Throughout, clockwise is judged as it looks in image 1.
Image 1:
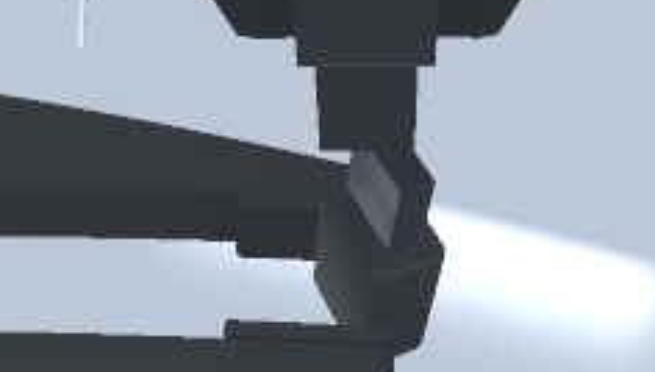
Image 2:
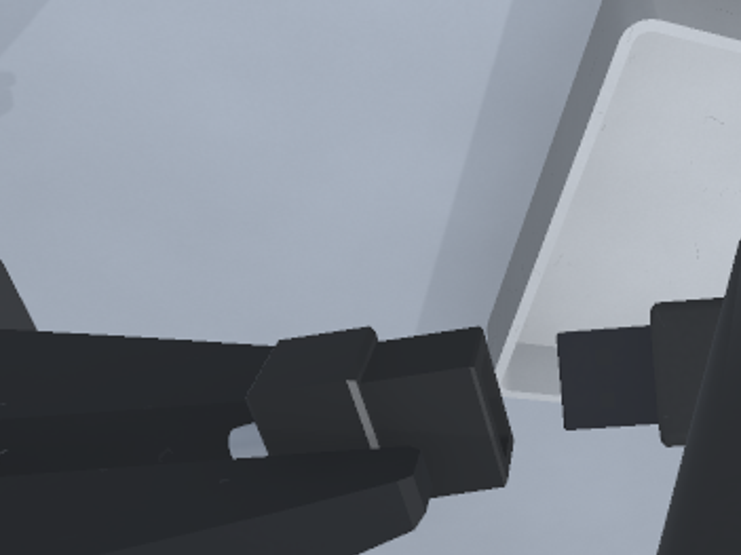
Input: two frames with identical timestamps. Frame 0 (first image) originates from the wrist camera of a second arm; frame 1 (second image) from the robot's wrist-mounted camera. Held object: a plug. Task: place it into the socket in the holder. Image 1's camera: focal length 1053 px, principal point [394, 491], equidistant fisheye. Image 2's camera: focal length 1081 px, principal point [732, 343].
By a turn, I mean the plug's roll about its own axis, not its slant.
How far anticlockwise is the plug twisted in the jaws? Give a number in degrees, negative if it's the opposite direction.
27

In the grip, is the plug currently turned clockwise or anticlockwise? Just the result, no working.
anticlockwise
